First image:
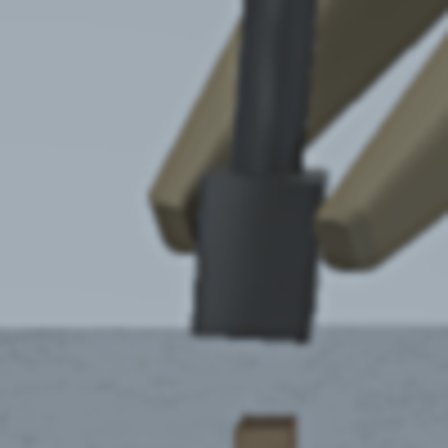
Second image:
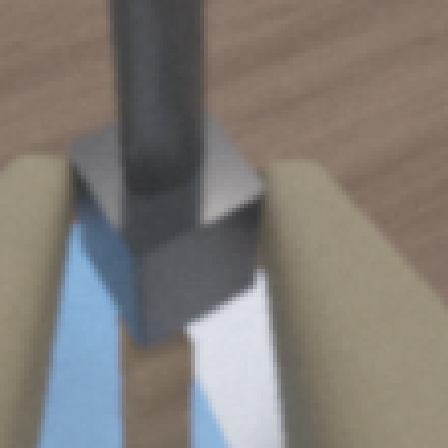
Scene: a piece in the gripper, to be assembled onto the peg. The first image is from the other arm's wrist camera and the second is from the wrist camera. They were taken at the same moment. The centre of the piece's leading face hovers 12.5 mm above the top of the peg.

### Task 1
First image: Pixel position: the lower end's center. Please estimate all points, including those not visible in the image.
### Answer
x=253, y=330
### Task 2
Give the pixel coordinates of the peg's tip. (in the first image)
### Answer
x=265, y=421
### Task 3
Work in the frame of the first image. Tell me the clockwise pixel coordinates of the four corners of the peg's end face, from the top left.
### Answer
x=244, y=413, x=297, y=415, x=287, y=430, x=232, y=428
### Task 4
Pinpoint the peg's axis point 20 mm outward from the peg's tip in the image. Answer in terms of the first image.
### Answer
x=267, y=274
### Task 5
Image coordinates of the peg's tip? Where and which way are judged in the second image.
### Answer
x=155, y=330
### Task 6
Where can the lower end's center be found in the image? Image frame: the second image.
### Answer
x=167, y=264
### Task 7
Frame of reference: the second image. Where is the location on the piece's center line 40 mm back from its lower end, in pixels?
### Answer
x=159, y=51
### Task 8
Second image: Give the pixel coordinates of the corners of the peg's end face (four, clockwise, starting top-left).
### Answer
x=116, y=315, x=171, y=295, x=195, y=345, x=138, y=367
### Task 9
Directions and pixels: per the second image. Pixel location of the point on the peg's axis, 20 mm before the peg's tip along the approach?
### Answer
x=154, y=231
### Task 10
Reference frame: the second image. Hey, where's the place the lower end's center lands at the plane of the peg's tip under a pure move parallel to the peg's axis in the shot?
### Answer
x=167, y=324
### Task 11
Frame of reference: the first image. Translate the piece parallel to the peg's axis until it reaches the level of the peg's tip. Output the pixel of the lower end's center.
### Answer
x=253, y=421
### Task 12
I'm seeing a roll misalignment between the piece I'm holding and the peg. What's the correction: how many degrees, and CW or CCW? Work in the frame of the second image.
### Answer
7° CW
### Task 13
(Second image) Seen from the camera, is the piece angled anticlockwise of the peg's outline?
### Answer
Yes
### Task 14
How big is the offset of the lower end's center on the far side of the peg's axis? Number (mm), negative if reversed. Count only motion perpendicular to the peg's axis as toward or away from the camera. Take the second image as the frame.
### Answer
+0.8
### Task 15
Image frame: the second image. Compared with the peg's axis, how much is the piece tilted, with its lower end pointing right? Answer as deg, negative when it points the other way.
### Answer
+1
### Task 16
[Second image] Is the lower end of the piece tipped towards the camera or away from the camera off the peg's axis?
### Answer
Away
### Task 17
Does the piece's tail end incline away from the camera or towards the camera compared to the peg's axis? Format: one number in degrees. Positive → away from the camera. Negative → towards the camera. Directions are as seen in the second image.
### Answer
-5
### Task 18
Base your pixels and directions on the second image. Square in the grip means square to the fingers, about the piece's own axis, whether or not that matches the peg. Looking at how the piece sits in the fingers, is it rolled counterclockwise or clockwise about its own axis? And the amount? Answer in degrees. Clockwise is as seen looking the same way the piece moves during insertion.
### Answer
Counterclockwise, 31°
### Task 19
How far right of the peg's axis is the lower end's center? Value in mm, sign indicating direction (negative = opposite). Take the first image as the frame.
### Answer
-1.7
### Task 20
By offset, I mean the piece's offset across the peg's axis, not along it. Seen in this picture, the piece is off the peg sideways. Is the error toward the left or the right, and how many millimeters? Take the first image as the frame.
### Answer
Toward the left, 1.7 mm
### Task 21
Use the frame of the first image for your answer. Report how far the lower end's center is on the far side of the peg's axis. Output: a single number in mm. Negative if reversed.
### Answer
+0.2
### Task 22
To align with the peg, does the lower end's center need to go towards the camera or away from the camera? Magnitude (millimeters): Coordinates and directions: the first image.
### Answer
Towards, 0.2 mm
